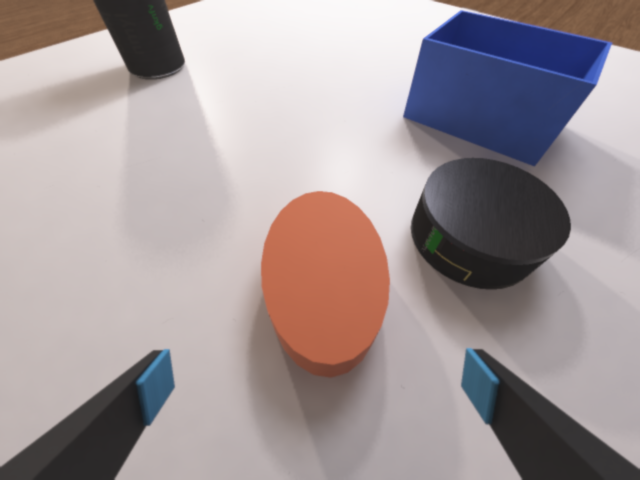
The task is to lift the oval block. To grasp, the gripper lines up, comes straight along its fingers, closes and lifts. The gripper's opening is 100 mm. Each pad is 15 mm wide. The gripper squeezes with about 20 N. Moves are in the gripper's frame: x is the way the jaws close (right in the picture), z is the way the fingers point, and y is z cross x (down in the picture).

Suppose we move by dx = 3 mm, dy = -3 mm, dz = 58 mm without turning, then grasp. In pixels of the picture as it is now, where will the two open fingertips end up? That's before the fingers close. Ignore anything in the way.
(229, 289) and (416, 289)

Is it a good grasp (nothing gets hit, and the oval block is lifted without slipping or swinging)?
Yes

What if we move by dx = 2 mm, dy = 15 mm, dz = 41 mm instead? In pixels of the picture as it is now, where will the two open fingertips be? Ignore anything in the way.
(219, 338) and (423, 337)

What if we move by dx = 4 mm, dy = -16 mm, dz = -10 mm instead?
(162, 345) and (497, 344)

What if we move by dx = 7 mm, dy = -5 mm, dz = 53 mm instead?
(234, 290) and (427, 290)

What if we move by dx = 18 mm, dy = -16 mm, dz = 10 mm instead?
(231, 309) and (504, 309)
